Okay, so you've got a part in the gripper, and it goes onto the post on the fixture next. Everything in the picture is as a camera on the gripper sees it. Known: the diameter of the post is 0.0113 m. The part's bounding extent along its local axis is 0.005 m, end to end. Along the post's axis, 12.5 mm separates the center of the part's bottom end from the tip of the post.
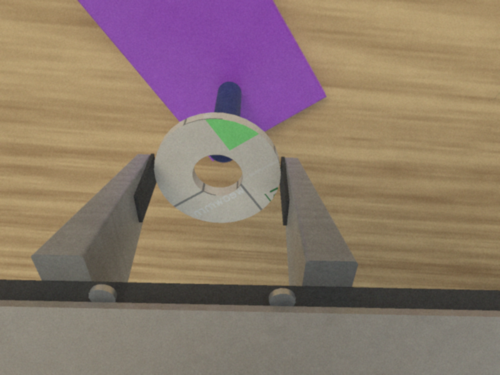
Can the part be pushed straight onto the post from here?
Yes. It's lined up and straight, so guide it straight on.

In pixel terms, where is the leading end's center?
(218, 168)

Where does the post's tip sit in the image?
(222, 151)

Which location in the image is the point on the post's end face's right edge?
(235, 152)

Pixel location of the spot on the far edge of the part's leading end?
(213, 213)

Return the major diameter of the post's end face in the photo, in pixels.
25 px

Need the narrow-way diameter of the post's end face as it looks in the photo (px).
21 px

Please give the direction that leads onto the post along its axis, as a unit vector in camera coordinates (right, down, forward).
[0.01, -0.60, 0.80]

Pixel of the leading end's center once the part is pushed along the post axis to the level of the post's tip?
(221, 148)
